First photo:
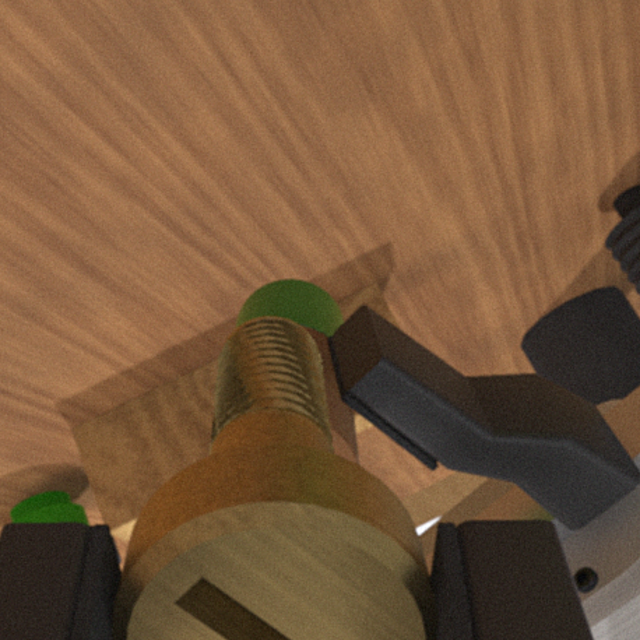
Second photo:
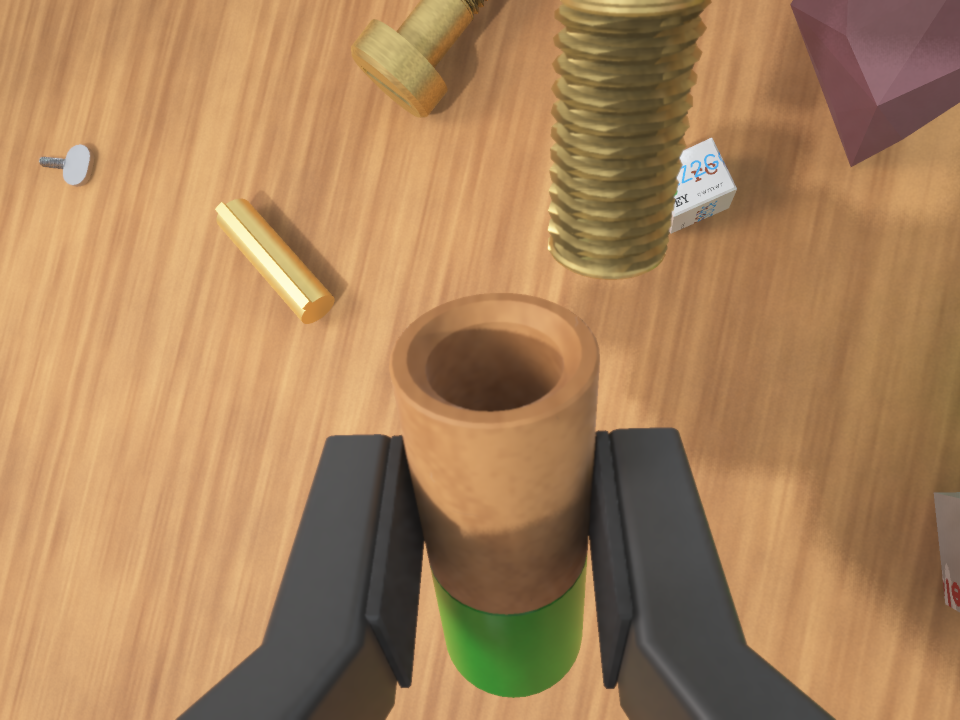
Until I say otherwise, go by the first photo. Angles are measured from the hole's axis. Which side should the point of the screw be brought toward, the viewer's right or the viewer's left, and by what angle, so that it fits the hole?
The viewer's right, 2°

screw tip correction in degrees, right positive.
2

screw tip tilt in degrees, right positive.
-2

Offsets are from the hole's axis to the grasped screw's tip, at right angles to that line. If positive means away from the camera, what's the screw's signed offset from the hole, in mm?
-22 mm

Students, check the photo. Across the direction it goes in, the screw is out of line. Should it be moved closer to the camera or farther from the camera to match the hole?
Farther

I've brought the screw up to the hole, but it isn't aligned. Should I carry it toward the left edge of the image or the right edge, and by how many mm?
The right edge, 3 mm

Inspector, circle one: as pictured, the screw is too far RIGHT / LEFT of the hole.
Left

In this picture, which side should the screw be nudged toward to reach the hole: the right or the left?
It should be nudged toward the right.
